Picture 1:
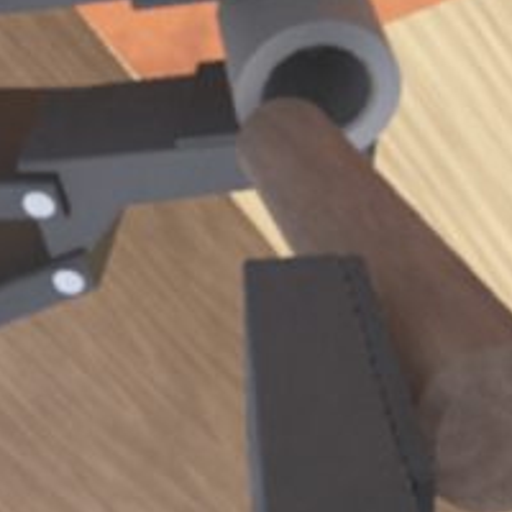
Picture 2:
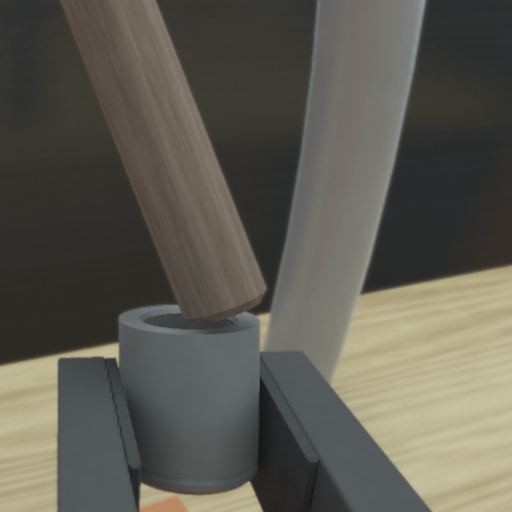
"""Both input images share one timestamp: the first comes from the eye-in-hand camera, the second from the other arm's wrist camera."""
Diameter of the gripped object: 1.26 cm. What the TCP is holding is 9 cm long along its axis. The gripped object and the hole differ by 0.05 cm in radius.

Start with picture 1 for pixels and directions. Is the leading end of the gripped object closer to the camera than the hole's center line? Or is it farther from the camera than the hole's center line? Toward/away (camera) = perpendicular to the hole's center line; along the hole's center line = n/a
Farther

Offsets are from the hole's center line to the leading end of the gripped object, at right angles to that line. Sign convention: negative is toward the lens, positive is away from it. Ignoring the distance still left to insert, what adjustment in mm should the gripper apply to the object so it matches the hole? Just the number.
-4.4

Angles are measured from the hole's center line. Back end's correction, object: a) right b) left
b

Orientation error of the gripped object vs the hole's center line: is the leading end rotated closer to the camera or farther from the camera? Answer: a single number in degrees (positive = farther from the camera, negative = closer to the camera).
20

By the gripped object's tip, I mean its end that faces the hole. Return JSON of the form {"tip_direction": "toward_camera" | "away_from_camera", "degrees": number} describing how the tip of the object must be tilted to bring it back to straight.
{"tip_direction": "toward_camera", "degrees": 20}
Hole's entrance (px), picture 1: [318, 94]
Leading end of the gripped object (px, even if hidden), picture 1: [284, 143]
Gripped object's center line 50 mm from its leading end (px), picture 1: [374, 263]
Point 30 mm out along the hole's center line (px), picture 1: [364, 239]
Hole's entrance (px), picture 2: [188, 318]
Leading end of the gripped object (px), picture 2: [227, 311]
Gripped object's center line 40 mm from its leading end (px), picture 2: [128, 55]
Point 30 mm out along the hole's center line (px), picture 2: [188, 121]
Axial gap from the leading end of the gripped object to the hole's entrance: 2.1 mm
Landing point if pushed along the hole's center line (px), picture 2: [227, 325]
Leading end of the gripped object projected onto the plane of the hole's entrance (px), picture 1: [282, 134]

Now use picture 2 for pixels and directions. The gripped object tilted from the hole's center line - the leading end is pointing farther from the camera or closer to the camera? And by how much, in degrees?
Closer, 1°

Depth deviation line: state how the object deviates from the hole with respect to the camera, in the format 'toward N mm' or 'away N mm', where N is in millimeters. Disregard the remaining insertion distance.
toward 4.5 mm
